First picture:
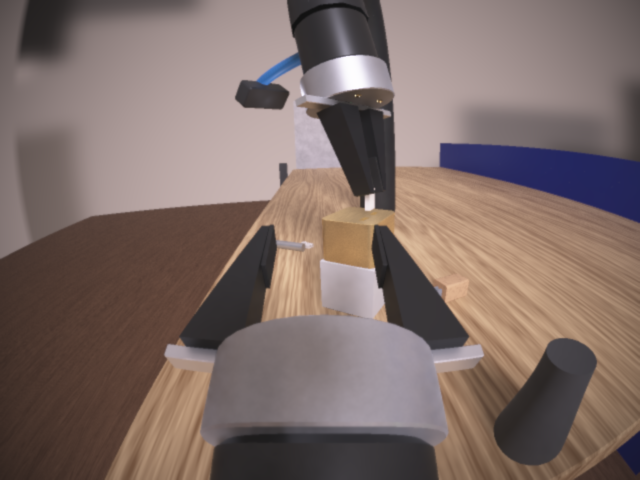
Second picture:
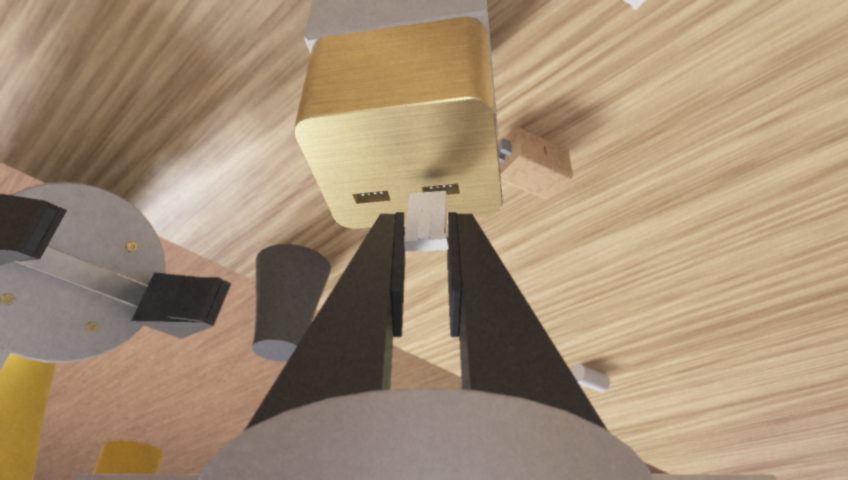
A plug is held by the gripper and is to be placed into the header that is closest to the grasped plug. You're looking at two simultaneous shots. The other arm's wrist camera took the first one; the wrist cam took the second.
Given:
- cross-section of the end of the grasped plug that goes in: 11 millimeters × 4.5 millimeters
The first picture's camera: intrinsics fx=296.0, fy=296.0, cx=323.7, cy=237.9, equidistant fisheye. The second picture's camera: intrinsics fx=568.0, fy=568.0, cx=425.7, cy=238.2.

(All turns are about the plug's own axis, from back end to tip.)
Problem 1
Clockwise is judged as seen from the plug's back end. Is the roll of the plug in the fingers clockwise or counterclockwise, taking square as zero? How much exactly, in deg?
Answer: Counterclockwise, 9 degrees
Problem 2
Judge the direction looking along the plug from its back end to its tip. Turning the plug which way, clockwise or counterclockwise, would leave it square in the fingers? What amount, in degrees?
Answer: Clockwise, 9 degrees
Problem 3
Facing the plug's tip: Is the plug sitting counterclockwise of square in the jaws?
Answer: No
